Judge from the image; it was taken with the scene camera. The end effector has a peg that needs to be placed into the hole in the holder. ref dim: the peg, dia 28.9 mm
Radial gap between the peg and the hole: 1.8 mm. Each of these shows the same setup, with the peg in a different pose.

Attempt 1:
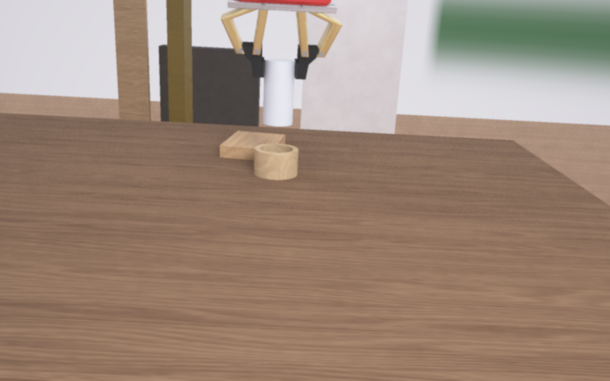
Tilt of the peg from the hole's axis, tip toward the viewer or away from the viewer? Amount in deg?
0°

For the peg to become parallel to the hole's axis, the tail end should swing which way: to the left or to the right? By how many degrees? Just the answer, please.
0°

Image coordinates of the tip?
(277, 123)

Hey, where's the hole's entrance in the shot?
(276, 148)

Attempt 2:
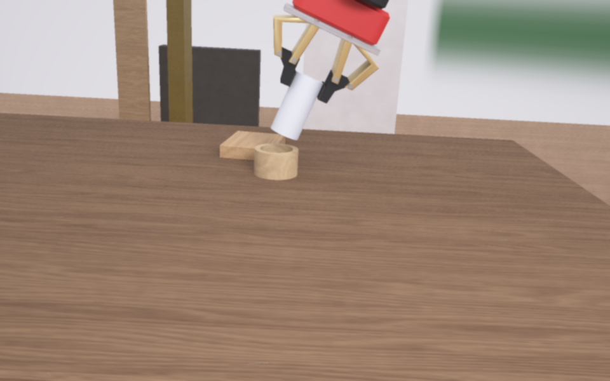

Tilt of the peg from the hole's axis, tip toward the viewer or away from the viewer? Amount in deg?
toward, 4°

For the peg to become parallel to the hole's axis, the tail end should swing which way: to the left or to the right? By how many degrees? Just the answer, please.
left, 22°

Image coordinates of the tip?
(284, 133)

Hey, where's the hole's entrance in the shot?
(276, 148)

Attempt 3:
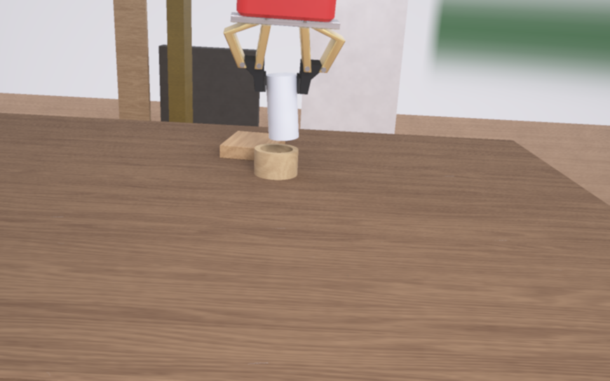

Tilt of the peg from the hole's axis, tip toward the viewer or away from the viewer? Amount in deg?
away, 1°

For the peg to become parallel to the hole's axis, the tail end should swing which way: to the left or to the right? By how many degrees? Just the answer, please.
right, 5°

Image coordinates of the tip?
(283, 137)

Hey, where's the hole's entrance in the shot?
(276, 148)

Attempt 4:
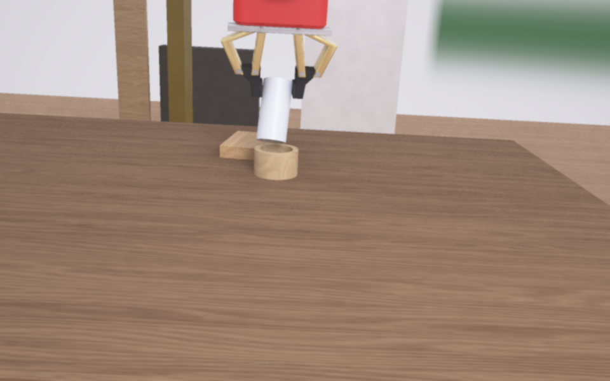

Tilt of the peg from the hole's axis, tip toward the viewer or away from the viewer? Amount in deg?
toward, 21°

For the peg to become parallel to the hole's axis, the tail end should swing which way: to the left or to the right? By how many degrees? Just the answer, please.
left, 5°

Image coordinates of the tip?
(271, 141)

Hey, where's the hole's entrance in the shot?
(276, 148)

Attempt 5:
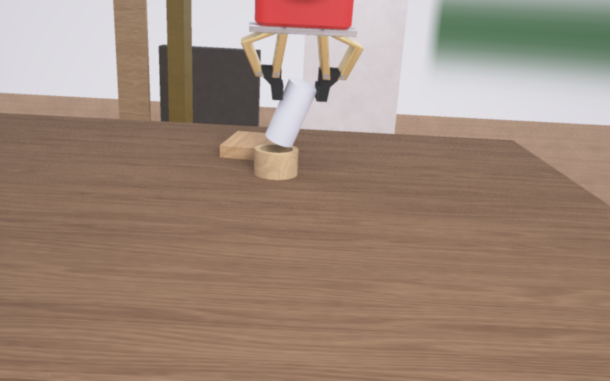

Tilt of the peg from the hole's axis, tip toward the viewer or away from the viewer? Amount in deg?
away, 7°

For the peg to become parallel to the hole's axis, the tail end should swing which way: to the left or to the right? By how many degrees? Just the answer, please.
left, 20°

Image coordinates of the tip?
(279, 139)

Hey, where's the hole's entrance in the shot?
(276, 148)

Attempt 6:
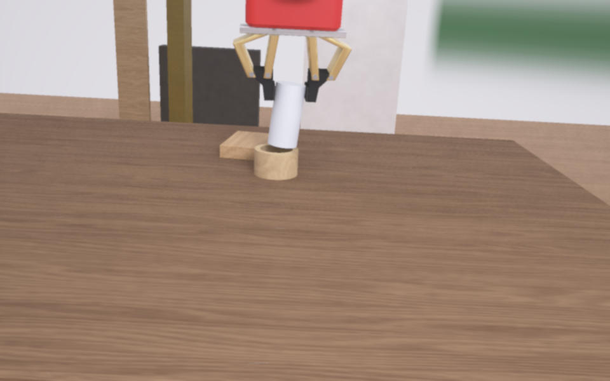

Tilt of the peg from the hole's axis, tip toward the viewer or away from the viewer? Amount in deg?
toward, 1°

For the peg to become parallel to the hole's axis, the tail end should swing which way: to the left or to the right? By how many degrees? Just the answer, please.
left, 6°

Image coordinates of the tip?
(282, 144)

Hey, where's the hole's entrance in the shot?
(276, 148)

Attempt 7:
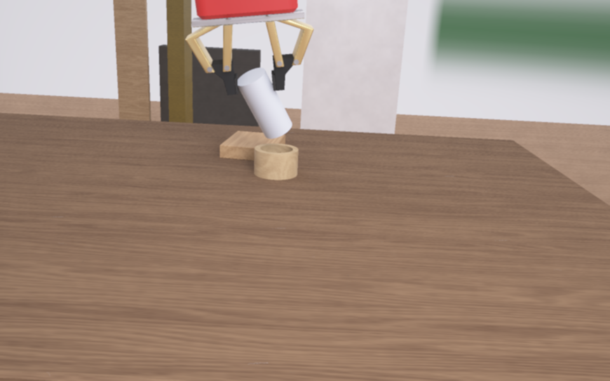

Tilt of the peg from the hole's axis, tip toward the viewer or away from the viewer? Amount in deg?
away, 19°

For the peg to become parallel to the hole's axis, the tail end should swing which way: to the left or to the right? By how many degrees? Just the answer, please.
right, 26°

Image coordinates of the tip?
(278, 129)

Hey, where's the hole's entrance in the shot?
(276, 148)
